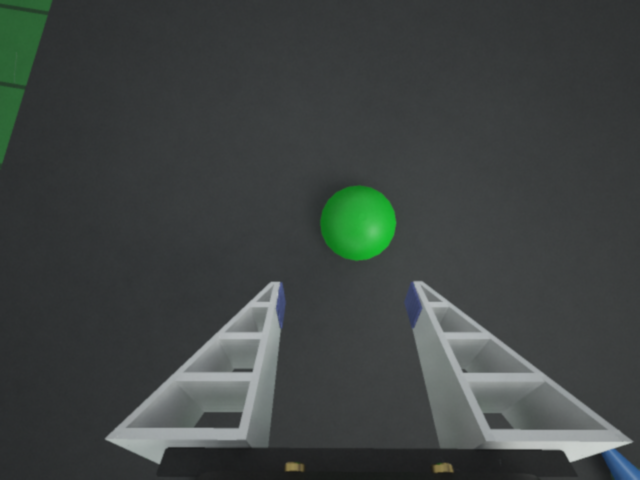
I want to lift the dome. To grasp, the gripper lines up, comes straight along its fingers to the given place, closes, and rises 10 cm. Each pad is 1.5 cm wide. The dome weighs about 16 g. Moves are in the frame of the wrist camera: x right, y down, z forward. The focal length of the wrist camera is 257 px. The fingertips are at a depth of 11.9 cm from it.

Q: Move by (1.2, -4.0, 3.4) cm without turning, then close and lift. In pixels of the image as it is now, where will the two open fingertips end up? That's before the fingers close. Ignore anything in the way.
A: (312, 213) and (408, 212)

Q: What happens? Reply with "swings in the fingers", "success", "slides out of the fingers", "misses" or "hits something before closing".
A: success
